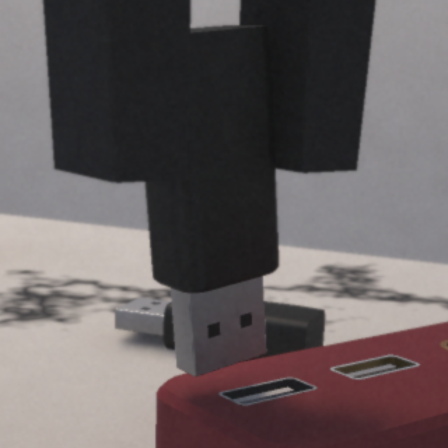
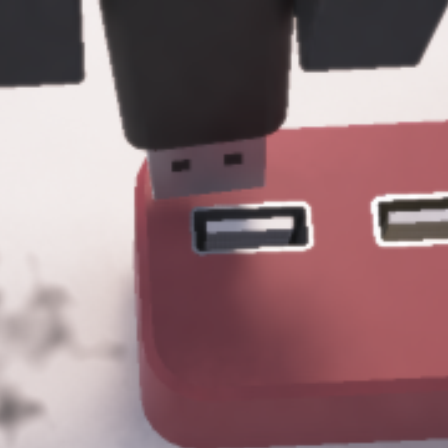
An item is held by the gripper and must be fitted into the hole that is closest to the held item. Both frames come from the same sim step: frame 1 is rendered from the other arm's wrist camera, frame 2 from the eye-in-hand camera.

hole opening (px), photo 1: (268, 391)
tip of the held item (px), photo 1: (222, 361)
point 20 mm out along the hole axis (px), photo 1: (275, 244)
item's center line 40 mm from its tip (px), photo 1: (203, 53)
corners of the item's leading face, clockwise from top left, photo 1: (175, 368), (247, 345), (267, 353), (195, 378)
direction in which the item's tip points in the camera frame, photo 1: [0.05, 0.95, 0.32]
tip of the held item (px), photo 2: (207, 176)
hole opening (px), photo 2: (251, 228)
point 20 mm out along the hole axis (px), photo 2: (278, 104)
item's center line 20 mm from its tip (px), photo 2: (199, 39)
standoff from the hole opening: 3.9 mm
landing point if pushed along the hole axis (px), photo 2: (204, 197)
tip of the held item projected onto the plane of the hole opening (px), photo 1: (221, 388)
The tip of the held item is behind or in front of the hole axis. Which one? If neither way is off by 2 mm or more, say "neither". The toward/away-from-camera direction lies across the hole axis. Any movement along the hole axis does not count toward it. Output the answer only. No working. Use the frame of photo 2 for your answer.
behind
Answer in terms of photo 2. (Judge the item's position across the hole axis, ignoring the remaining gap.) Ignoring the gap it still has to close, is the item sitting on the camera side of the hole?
No
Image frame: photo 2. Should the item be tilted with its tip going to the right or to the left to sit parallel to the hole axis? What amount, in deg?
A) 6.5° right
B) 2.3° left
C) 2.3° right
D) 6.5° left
D
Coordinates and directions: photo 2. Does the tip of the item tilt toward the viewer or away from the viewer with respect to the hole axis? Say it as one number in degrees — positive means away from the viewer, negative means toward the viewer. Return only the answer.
1.6
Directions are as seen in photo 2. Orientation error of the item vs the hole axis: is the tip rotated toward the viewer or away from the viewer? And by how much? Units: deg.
away, 1.6°
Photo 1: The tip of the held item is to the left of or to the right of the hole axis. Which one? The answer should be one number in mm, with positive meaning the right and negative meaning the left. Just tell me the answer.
-6.4
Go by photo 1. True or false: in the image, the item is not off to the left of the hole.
False
